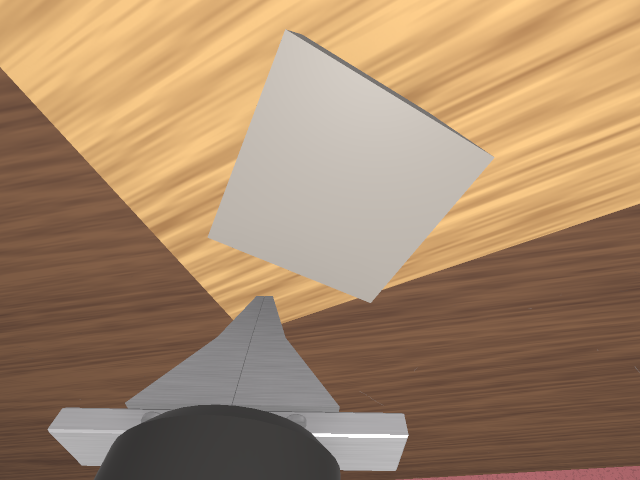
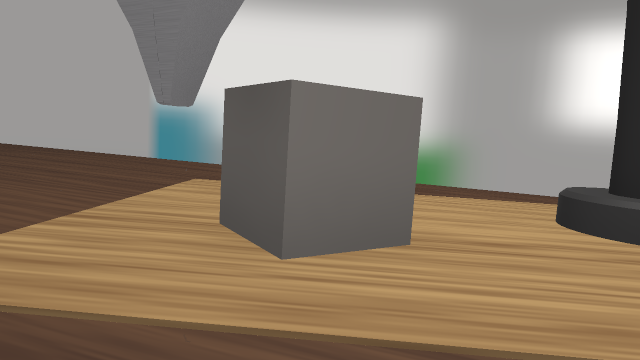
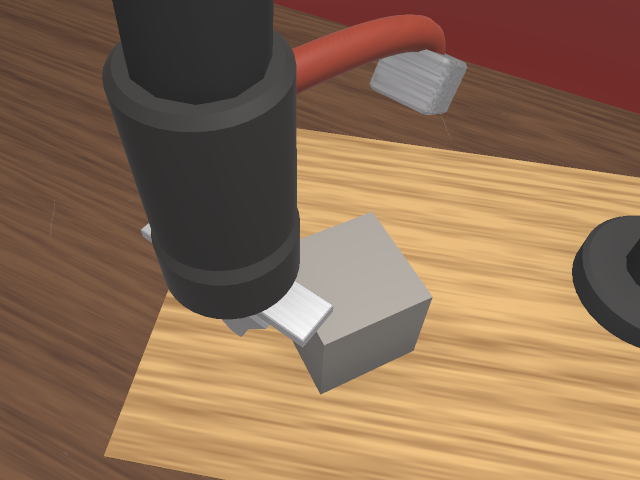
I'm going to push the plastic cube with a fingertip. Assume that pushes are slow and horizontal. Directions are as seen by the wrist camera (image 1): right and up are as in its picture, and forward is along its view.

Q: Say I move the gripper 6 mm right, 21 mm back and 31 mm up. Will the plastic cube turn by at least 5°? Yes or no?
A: Yes

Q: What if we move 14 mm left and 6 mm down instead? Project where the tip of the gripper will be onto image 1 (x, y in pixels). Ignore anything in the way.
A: (231, 318)

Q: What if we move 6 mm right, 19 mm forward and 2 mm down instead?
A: (286, 300)

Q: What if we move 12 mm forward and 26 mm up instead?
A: (270, 240)

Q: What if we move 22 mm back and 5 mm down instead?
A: (254, 332)
